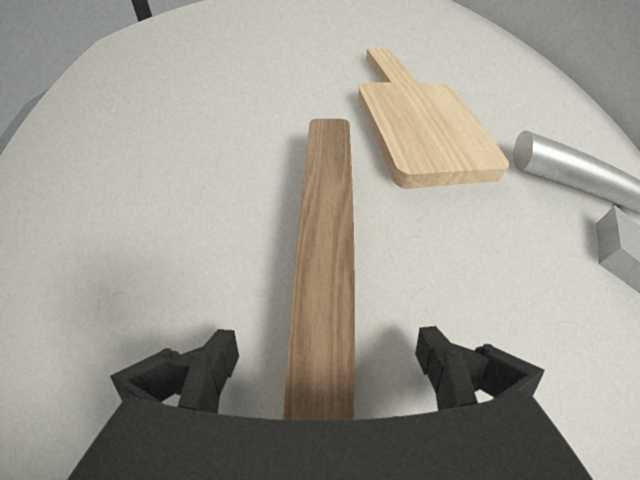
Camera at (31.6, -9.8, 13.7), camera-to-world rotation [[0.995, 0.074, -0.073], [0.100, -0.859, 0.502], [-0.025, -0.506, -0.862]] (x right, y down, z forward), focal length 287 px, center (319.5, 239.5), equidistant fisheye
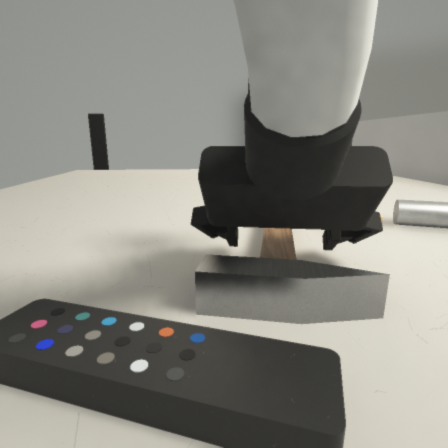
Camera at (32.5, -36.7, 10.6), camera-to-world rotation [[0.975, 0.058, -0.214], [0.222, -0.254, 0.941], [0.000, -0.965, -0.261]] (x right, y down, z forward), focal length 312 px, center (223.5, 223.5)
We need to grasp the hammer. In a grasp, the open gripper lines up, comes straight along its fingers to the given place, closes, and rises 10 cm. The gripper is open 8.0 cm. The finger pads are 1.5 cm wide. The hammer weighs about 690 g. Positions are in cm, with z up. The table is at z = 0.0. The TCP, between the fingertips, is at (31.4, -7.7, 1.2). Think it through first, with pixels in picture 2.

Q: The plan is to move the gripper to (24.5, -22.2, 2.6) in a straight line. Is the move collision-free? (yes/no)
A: Path of the gripper's tip: (279, 241) to (142, 288)
Height above the table: 1.2 cm to 2.6 cm
After 6.0 cm, a finger hits the hammer at (294, 247).
Answer: no
